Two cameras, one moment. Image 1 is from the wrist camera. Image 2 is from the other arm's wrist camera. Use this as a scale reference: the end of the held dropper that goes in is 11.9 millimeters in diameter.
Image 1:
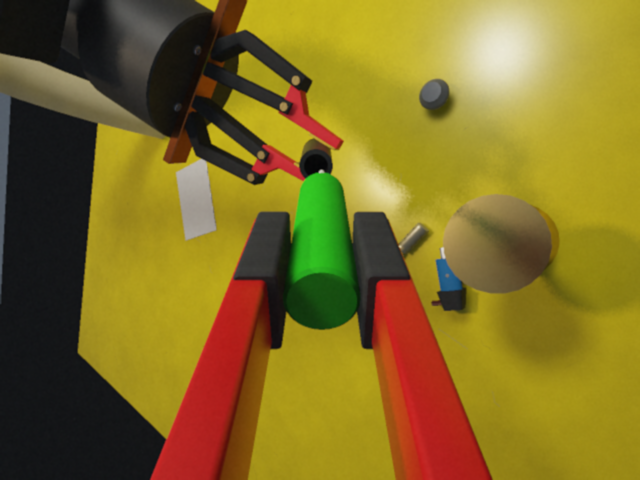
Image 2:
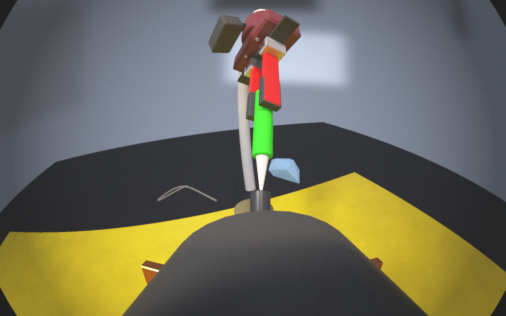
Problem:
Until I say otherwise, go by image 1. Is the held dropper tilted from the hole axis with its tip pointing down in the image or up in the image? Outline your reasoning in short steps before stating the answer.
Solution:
Tip at [321, 172]
50 mm back along its center line: [321, 210]
If it were straight, that would be at [321, 204]
The difference has a component of 5.9 px down in the image
At about 2.44 px/mm, that's 5.9 / 2.44 = 2.4 mm
Its back end leans asin(2.4 / 50) = 3° that way, so its tip points up in the image
So: Up
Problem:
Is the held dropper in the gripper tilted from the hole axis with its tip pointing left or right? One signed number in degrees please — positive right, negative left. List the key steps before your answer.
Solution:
Tip at [321, 172]
50 mm back along its center line: [321, 210]
If it were straight, that would be at [321, 204]
The difference has a component of 0.2 px left
At about 2.58 px/mm, that's 0.2 / 2.58 = 0.1 mm
Its back end leans asin(0.1 / 50) = 0° that way
So: 0
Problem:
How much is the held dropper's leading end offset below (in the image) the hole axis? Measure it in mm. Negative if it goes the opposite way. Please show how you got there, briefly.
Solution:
Tip at [321, 172], hole at [316, 166]
Gap along the axis ≈ 2.2 mm
Pushed straight in, it lands at [321, 171]
Its miss has a component of 5.0 px down in the image
Scale that way ≈ 1.92 px/mm
Offset = 5.0 / 1.92 = 2.6 mm
So: 2.6
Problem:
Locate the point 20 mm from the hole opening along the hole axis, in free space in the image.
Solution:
[315, 176]
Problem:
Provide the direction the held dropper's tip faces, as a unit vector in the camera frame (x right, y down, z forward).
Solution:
[0.00, -0.46, 0.89]
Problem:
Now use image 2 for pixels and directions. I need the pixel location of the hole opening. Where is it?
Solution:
[260, 192]
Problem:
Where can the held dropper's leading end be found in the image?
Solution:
[261, 190]
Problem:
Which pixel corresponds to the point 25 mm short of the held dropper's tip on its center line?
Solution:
[262, 163]
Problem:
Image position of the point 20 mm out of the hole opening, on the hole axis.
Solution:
[260, 169]
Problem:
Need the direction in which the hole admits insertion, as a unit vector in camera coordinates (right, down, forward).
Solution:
[-0.01, 0.95, -0.33]
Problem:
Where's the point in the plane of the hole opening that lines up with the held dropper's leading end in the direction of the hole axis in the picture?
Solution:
[261, 192]
